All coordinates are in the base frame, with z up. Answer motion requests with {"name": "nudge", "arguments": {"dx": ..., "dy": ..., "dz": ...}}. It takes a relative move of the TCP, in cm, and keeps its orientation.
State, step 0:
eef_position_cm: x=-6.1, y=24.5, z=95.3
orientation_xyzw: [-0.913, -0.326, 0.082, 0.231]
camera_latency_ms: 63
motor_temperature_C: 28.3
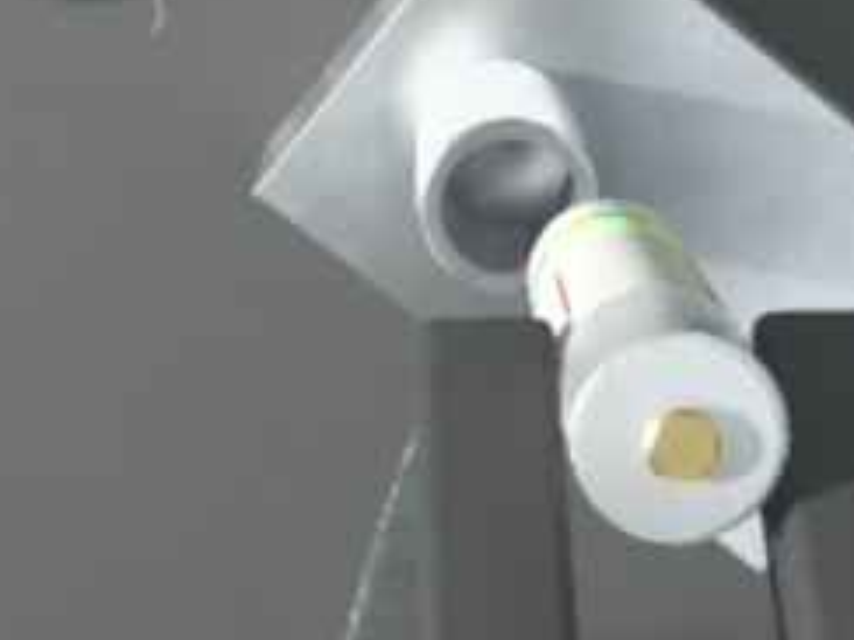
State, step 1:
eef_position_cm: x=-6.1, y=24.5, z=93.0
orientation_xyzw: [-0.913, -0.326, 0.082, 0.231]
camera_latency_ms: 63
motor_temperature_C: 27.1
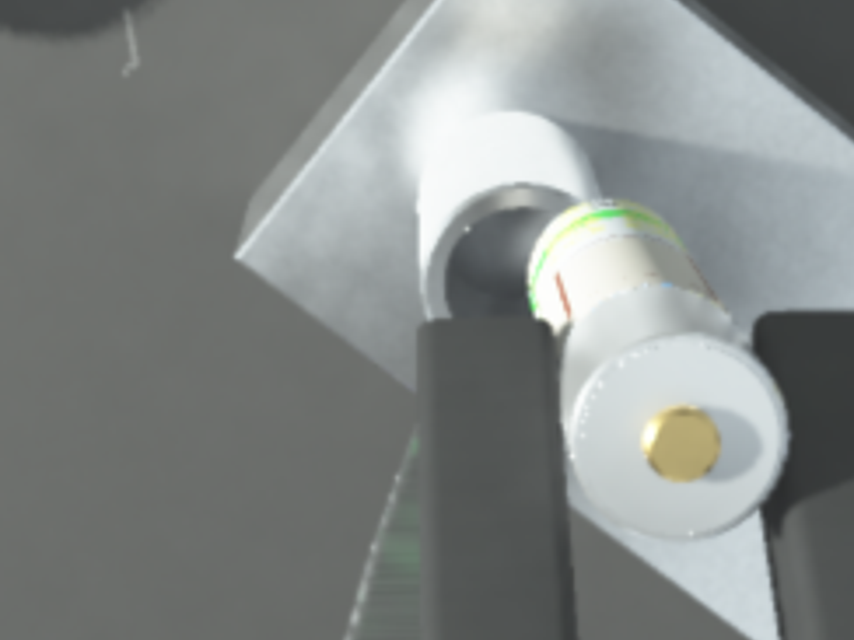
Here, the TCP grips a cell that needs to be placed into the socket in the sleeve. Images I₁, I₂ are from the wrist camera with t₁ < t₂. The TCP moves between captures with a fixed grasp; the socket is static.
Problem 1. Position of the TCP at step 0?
x=-6.1, y=24.5, z=95.3

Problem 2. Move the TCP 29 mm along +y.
{"name": "nudge", "arguments": {"dx": 0.0, "dy": 2.9, "dz": 0.0}}
